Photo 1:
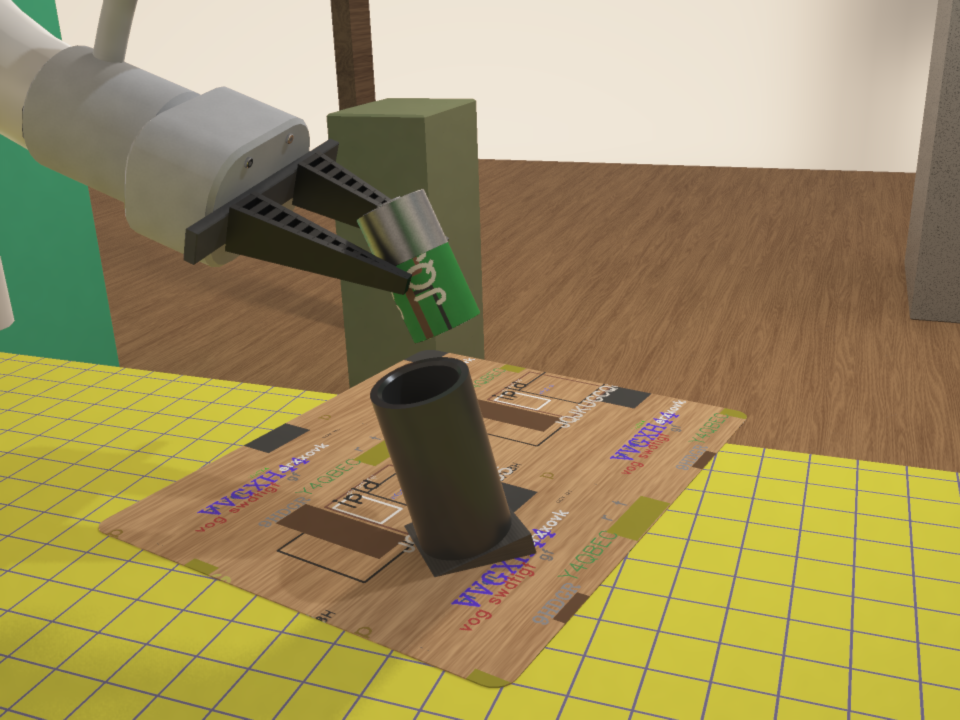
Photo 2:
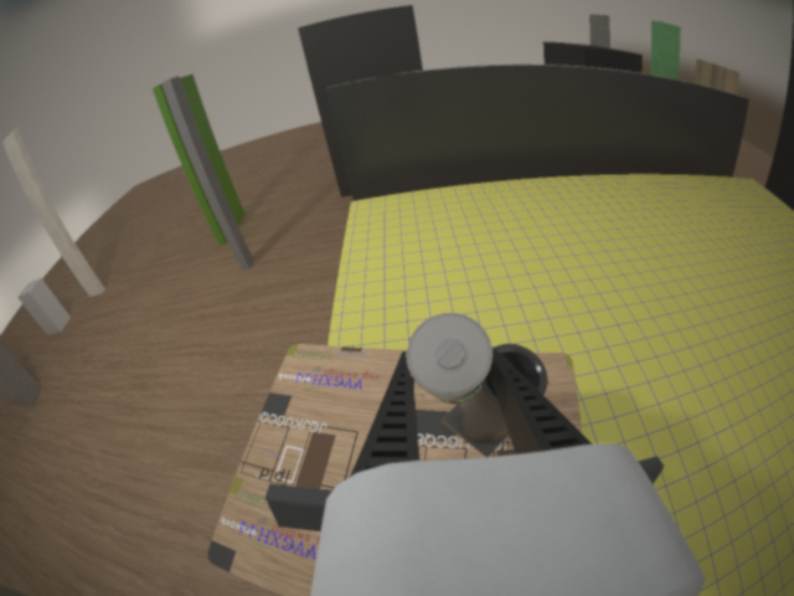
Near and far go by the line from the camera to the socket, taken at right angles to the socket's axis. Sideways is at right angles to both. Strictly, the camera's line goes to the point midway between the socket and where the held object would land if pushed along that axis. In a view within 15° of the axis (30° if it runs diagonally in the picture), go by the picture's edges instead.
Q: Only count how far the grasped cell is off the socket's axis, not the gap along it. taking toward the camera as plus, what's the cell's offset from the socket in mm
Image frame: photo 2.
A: +20 mm
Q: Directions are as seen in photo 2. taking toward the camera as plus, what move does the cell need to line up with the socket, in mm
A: -20 mm
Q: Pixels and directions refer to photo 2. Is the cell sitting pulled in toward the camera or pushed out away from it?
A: Pulled in toward the camera, 20 mm.
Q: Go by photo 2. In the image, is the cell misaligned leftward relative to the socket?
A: Yes
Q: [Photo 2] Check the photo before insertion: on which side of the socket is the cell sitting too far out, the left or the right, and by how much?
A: The left, 31 mm
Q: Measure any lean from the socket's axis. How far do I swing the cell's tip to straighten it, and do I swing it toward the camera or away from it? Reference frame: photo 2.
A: 20°, toward the camera
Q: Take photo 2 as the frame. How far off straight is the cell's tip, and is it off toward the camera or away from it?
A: 20°, away from the camera
